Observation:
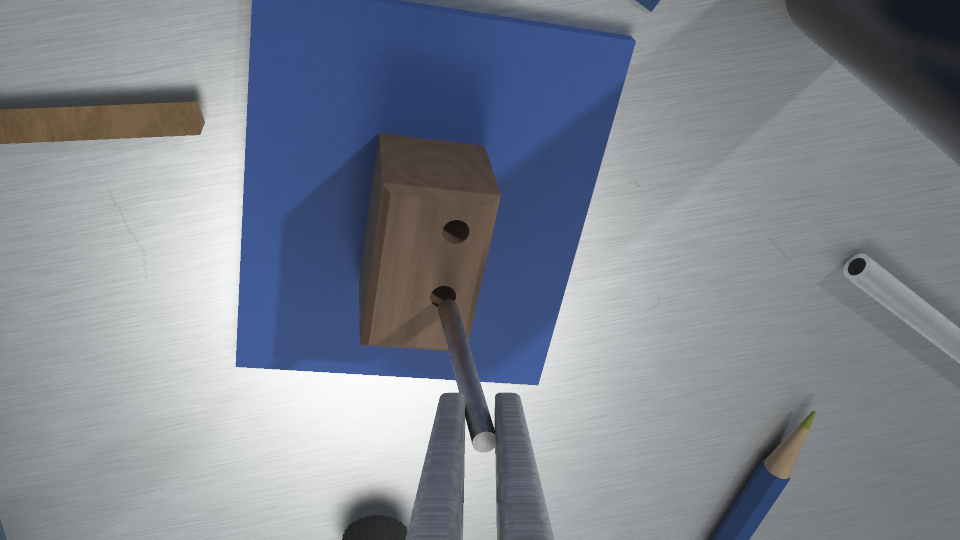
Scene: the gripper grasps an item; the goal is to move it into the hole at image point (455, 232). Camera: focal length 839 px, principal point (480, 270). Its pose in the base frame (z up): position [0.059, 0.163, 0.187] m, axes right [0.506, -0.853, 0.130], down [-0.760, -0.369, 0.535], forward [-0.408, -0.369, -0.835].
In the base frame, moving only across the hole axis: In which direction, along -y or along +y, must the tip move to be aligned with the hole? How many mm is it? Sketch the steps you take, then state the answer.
Move right ≈ 4.9 mm, along [0.63, -0.78, 0.00]
Move to the far side ≈ -17.6 mm, along [-0.78, -0.63, 0.00]
y: 4.9 × -0.78 + -17.6 × -0.63 = 7.3 mm
So: +y, 7.3 mm

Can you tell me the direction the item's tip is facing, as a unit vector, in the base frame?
[-0.11, -0.02, -0.99]

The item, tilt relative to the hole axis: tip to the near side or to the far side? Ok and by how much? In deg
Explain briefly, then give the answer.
Tip at (447, 307)
30 mm back along its center line: (468, 382)
If it were straight, that would be at (462, 396)
The difference has a component of 12.2 px to the near side
At about 3.94 px/mm, that's 12.2 / 3.94 = 3.1 mm
Its rear end leans asin(3.1 / 30) = 6° that way, so its tip points to the far side
So: far side, 6 degrees

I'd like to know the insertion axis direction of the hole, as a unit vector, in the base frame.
[0.00, 0.00, -1.00]

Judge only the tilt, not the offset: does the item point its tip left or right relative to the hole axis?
left

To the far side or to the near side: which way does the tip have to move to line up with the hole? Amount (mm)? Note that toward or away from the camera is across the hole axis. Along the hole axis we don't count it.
near side, 17.6 mm

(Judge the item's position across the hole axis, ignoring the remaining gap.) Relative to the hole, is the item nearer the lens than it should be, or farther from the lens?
Farther
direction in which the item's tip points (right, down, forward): [-0.17, -0.44, 0.88]
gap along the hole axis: 2.3 mm
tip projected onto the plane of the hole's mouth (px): (446, 302)
